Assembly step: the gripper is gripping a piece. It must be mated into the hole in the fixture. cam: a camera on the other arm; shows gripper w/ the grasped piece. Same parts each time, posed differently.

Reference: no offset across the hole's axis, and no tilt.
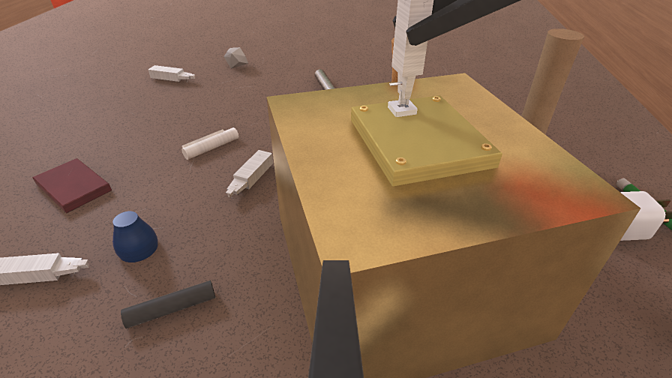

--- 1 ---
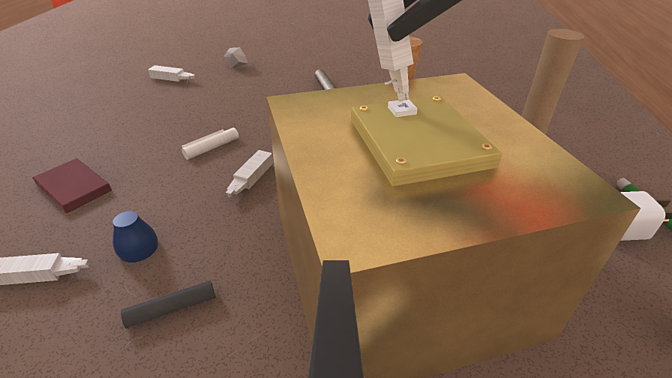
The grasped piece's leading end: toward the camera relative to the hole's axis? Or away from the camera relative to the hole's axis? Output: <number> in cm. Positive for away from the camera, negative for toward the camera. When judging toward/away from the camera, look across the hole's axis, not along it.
0.00

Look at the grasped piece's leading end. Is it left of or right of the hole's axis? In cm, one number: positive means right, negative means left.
0.00

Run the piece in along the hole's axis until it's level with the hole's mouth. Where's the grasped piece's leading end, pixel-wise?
(402, 105)

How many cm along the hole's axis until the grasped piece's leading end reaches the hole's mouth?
0.31 cm

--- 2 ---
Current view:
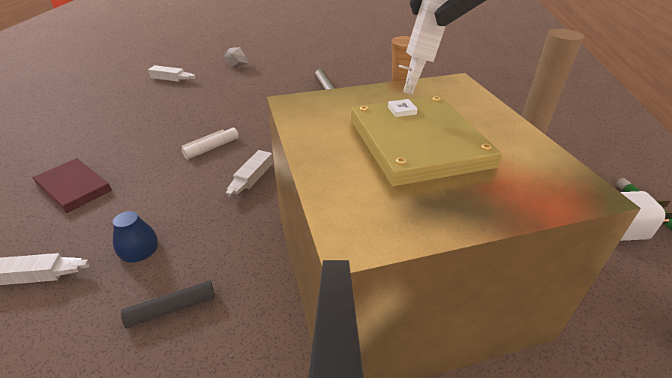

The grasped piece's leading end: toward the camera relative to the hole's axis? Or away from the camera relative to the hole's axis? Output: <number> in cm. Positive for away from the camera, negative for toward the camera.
-0.30

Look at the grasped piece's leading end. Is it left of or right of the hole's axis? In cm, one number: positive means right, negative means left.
0.18

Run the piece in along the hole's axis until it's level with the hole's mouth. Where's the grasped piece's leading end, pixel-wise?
(405, 108)

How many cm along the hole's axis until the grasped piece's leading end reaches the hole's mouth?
0.90 cm

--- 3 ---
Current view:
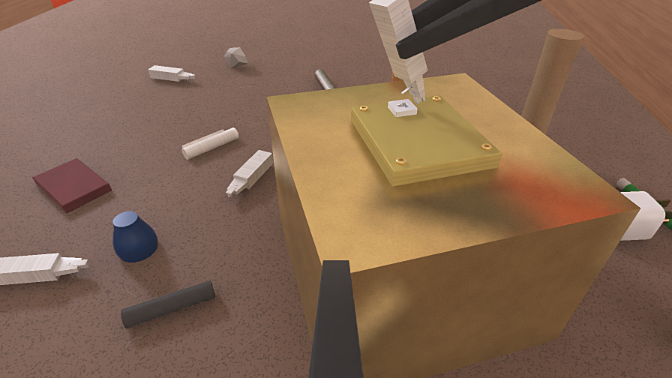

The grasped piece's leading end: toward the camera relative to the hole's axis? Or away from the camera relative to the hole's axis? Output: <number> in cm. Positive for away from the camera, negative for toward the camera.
0.44

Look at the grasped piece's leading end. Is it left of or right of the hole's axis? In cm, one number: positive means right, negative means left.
0.88

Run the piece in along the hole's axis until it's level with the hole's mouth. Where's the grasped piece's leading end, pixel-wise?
(419, 103)

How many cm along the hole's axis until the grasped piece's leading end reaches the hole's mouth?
0.11 cm
